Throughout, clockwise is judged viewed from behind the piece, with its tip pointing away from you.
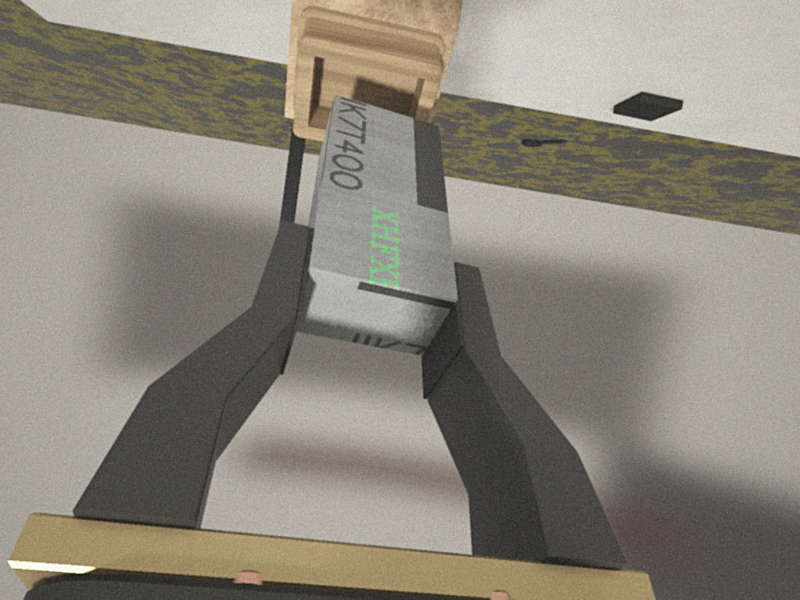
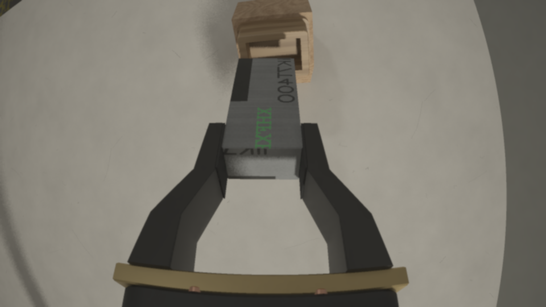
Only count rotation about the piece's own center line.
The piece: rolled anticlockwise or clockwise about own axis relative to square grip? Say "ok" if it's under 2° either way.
ok
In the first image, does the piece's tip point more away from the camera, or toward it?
Away
